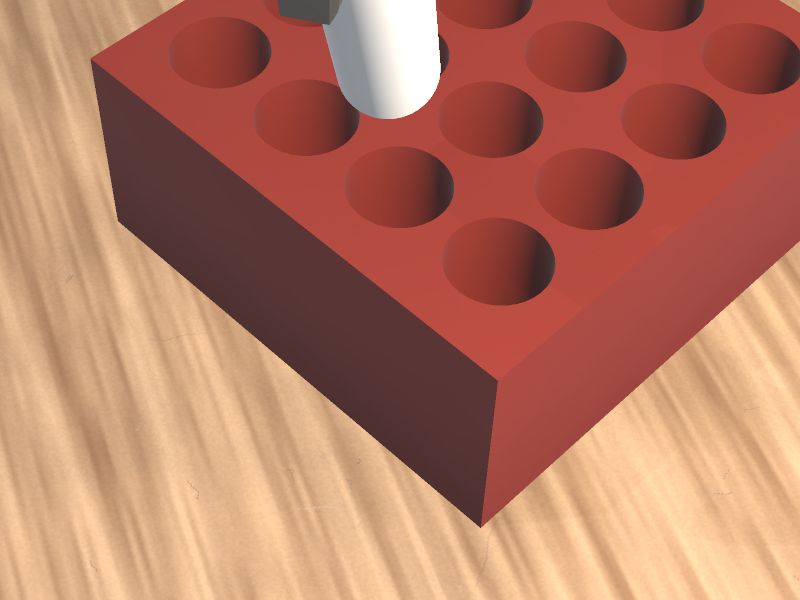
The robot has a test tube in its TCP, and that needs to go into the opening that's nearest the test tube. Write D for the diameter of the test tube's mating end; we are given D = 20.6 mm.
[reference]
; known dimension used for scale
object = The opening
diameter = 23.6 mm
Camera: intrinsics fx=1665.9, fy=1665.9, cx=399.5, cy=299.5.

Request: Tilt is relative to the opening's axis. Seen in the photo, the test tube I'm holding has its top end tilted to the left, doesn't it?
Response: Yes

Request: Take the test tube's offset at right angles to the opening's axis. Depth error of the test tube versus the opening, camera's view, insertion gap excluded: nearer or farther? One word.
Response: farther

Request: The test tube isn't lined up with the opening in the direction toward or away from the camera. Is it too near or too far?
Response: Too far

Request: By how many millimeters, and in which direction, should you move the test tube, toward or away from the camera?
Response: 0.9 mm toward the camera

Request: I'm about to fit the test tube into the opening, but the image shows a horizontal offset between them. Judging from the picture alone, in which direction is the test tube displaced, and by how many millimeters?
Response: Left, 2.8 mm.

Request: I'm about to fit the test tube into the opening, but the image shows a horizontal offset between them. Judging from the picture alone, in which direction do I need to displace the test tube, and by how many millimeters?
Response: Right, 2.8 mm.

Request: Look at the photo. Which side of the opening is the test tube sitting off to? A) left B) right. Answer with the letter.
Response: A

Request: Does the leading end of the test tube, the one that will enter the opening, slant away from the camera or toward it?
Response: away

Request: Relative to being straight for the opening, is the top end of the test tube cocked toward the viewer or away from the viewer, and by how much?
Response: Toward the viewer, 27°
